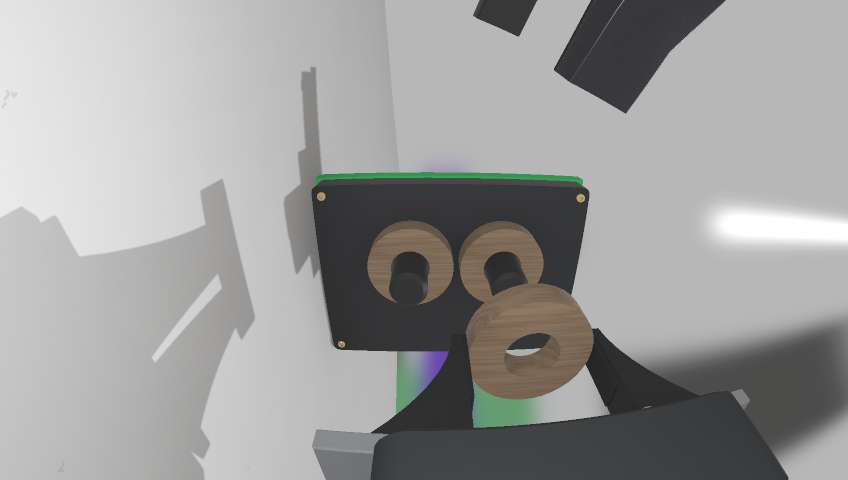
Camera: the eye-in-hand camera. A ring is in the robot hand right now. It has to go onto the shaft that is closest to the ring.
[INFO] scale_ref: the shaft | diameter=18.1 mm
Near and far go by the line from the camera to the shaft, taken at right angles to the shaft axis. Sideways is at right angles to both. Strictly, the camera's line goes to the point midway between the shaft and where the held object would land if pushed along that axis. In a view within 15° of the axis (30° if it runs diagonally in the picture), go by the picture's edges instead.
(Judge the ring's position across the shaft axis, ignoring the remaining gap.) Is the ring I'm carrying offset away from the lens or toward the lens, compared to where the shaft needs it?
It's offset toward the lens.
